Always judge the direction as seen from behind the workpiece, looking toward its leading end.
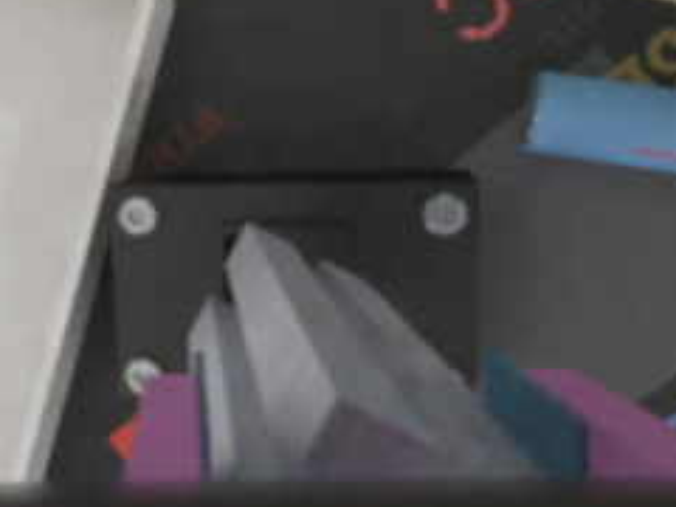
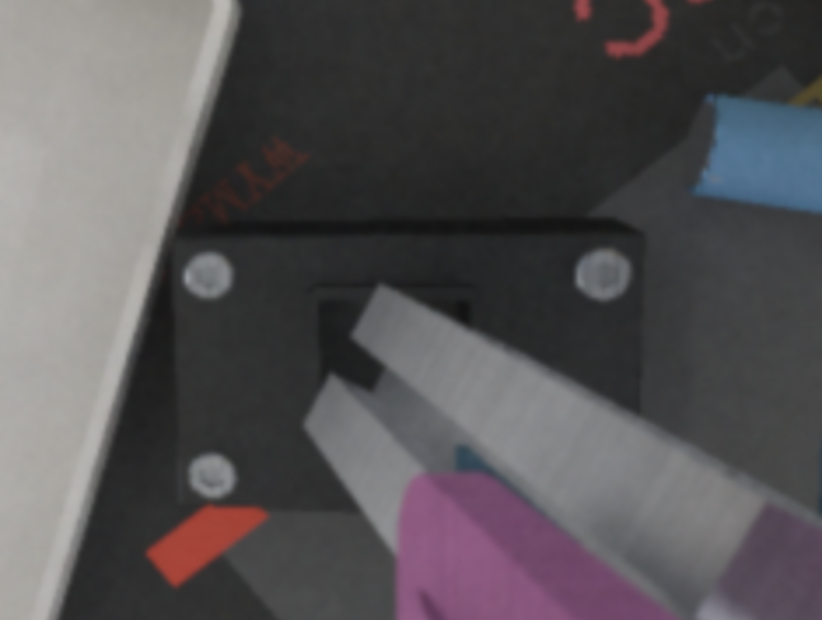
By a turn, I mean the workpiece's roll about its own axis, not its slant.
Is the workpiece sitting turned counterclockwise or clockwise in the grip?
Clockwise
